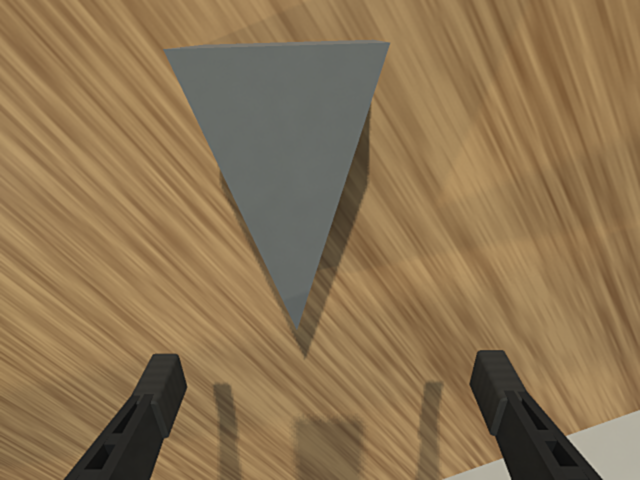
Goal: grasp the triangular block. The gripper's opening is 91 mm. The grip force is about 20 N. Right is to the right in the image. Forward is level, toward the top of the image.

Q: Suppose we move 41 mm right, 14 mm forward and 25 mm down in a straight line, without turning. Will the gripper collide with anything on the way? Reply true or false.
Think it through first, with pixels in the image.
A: Path of the gripper's tip: [327, 369] to [441, 285]
Height above the table: 43 mm to 18 mm
After 40 mm, a finger hits the triangular block at [287, 287].
Answer: true
